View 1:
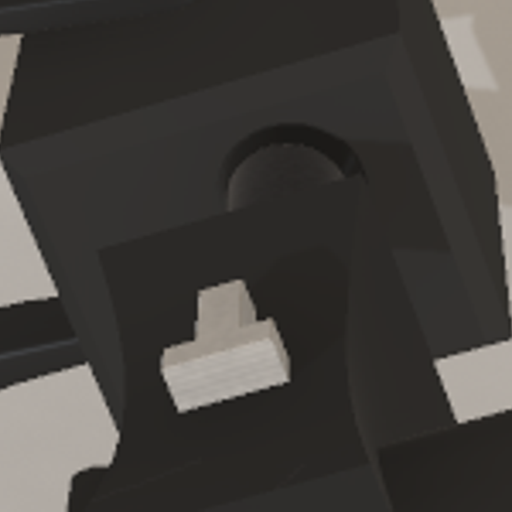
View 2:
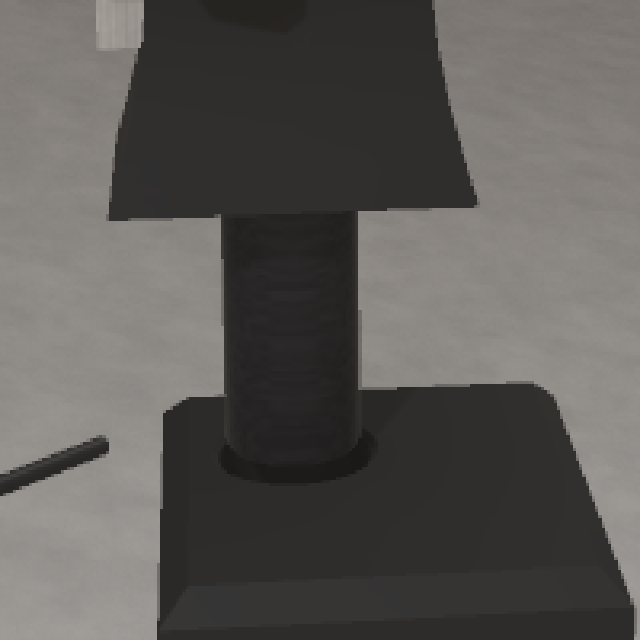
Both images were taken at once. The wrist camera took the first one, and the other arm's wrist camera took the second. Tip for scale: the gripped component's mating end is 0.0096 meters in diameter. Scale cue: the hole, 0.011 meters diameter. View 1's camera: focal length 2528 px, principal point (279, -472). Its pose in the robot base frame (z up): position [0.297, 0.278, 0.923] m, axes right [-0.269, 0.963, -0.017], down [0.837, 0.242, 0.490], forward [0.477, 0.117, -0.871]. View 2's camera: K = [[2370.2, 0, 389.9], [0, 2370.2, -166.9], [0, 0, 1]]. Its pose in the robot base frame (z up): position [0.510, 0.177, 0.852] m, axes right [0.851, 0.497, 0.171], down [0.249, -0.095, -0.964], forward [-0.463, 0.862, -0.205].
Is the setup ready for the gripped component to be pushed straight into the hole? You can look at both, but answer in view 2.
Yes. It's lined up and straight, so slide it straight in.
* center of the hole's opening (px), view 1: (292, 187)
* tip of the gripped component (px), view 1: (288, 194)
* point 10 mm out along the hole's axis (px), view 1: (290, 262)
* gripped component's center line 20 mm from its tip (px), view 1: (285, 351)
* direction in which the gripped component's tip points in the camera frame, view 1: [0.01, -0.32, 0.95]
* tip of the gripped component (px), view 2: (293, 439)
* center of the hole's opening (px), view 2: (294, 448)
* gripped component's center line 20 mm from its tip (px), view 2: (288, 168)
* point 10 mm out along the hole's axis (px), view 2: (292, 315)
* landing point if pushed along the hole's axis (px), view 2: (293, 450)
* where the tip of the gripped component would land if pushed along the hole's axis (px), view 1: (288, 188)
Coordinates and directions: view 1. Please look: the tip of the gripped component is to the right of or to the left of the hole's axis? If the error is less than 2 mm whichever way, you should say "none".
none
